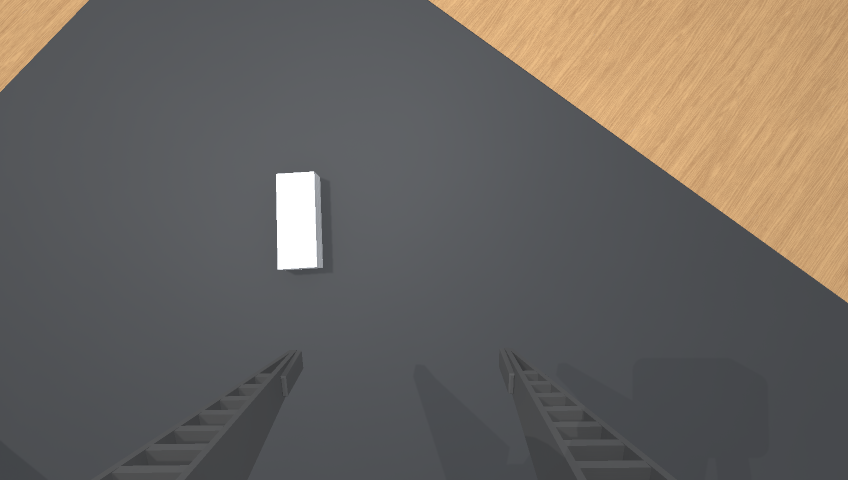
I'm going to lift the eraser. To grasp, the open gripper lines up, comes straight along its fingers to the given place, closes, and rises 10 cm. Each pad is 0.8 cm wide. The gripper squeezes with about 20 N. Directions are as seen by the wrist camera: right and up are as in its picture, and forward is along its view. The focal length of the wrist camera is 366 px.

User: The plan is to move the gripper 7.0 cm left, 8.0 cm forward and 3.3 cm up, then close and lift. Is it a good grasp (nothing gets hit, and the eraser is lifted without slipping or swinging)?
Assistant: Yes.

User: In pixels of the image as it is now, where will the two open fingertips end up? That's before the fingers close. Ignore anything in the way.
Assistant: [231, 263] and [357, 261]

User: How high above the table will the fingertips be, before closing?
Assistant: 1.0 cm

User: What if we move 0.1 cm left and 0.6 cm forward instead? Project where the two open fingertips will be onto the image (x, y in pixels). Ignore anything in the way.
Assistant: [304, 354] and [493, 352]

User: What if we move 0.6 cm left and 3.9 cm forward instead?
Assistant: [317, 333] and [471, 332]
